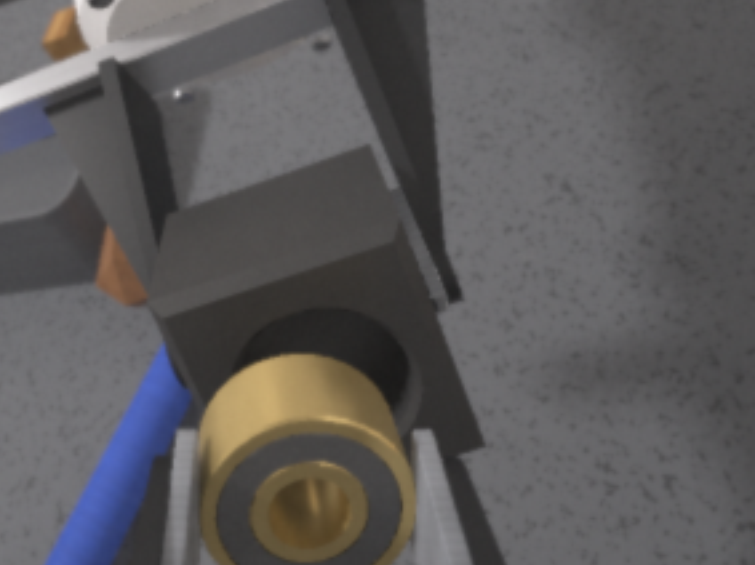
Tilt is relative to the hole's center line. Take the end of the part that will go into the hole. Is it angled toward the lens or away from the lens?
Away from the lens

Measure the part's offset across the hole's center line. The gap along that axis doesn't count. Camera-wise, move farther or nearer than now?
Farther

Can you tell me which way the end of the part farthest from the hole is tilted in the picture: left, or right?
Right

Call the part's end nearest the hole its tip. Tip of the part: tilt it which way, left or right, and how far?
5° to the right

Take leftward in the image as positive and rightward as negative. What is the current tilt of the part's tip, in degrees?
5°

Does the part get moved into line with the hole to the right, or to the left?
right

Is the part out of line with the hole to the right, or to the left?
left
